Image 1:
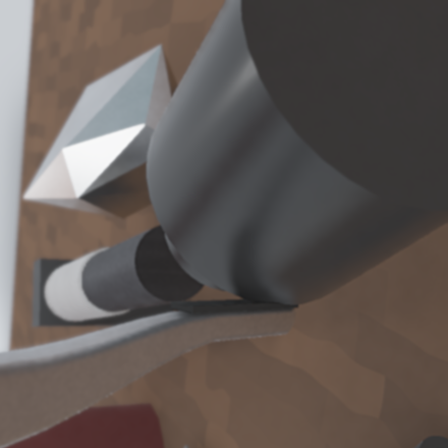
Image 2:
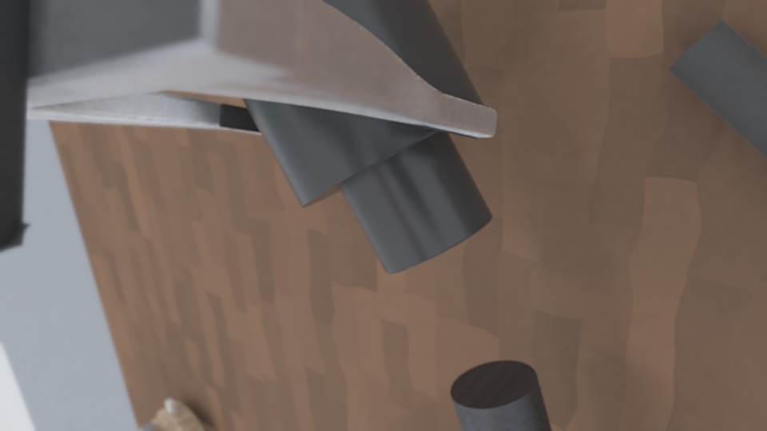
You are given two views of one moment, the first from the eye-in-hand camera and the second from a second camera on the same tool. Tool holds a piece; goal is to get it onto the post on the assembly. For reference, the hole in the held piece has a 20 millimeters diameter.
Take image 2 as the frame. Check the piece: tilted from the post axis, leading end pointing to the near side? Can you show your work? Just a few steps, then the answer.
If it were straight, the piece would be seen about 76° from end-on
It's seen about 82° from end-on
Its tail end leans 82 - 76 = 6° to the far side, so its leading end points to the near side
So: yes
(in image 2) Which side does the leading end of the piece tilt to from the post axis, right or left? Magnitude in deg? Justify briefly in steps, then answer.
Leading end at x=439, y=244
20 mm back along its center line: x=393, y=160
If it were straight, that would be at x=412, y=152
The difference has a component of 20.6 px left
At about 4.89 px/mm, that's 20.6 / 4.89 = 4.2 mm
Its tail end leans asin(4.2 / 20) = 12° that way, so its leading end points right
So: 12° right
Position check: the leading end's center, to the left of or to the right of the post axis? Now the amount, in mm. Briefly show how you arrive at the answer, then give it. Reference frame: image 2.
Leading end at x=439, y=244, post at x=492, y=382
Gap along the axis ≈ 33.0 mm
Pushed straight on, it lands at x=479, y=384
Its miss has a component of 13.1 px left
Scale that way ≈ 4.61 px/mm
Offset = 13.1 / 4.61 = 2.8 mm
So: 2.8 mm left
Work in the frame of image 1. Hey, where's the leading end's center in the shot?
x=225, y=231
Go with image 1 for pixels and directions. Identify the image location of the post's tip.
x=173, y=262
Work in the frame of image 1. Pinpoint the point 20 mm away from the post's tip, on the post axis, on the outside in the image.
x=206, y=252
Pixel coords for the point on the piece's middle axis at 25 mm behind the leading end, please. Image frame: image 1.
x=279, y=175
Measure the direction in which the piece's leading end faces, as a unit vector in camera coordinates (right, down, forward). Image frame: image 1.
[-0.46, 0.32, 0.83]
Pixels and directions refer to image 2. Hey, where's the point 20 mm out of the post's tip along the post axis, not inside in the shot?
x=468, y=298
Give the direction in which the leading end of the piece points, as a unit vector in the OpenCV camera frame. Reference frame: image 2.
[0.48, 0.88, 0.04]
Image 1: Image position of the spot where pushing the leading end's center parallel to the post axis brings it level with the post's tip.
x=167, y=251
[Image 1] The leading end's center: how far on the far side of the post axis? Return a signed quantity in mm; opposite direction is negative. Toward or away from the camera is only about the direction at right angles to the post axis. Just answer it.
-0.5
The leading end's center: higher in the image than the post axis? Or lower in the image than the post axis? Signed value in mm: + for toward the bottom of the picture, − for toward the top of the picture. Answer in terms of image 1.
-2.8
